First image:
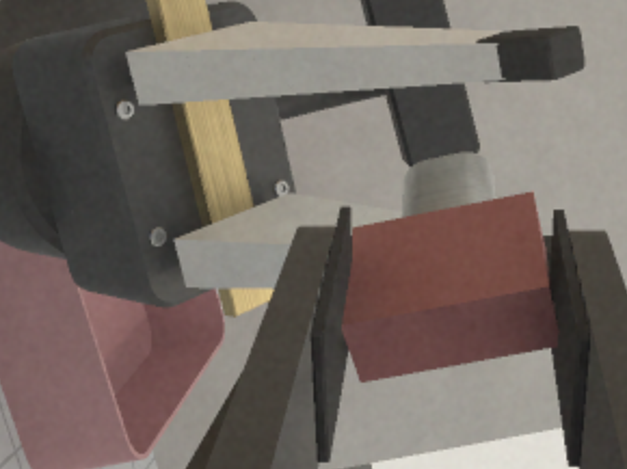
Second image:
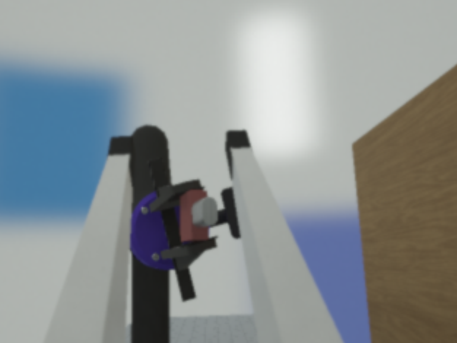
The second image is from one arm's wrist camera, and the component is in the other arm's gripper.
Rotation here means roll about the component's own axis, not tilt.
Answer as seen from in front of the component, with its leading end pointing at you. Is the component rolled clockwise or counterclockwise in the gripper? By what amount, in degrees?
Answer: Clockwise, 13.3°

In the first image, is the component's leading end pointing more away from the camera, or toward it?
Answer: Away
